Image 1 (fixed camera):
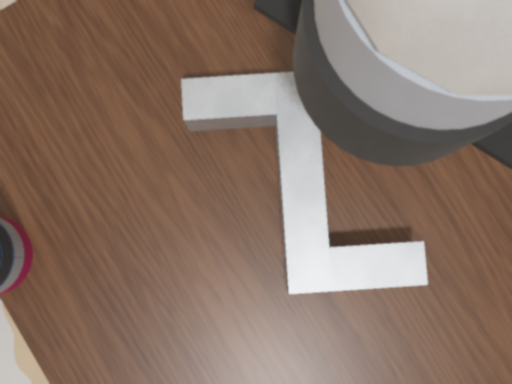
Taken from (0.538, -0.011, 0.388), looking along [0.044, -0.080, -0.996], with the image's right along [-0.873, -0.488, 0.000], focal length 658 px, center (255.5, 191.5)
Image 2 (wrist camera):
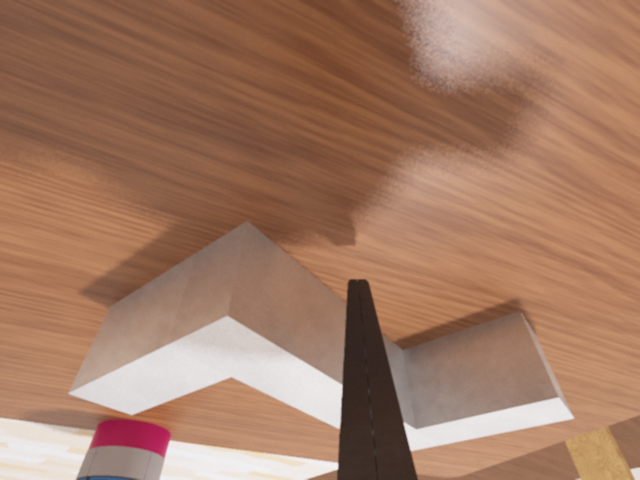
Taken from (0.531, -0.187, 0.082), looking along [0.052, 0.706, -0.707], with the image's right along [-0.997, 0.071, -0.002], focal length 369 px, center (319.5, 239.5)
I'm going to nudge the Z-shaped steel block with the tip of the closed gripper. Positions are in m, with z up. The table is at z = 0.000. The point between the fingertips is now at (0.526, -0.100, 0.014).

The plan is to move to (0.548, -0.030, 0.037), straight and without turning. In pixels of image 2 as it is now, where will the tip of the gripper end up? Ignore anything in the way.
(304, 444)

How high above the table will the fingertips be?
0.037 m

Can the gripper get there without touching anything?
No.

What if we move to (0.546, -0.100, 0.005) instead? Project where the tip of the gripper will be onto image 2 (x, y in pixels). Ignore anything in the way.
(290, 262)

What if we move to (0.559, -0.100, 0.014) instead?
(247, 288)

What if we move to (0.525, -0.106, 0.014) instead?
(360, 269)
